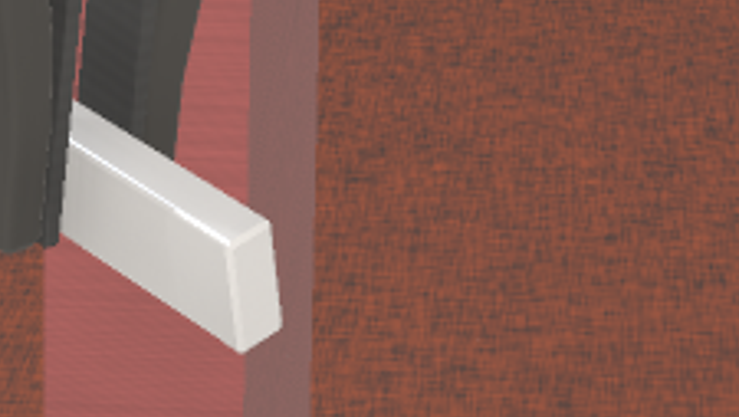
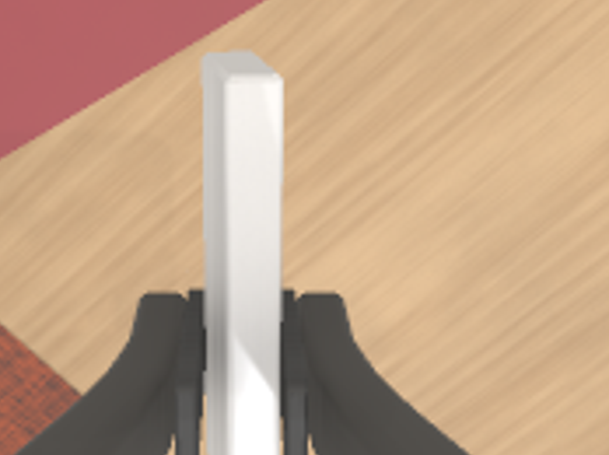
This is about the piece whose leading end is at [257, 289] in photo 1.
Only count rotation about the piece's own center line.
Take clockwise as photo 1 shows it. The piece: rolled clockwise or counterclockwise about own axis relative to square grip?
counterclockwise
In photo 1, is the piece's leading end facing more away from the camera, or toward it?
toward
